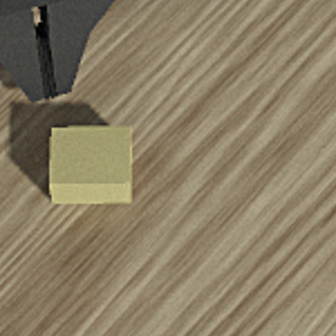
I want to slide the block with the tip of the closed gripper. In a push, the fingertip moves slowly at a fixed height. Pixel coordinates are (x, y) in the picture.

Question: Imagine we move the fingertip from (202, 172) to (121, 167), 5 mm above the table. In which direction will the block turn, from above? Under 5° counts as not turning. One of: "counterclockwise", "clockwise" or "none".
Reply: none
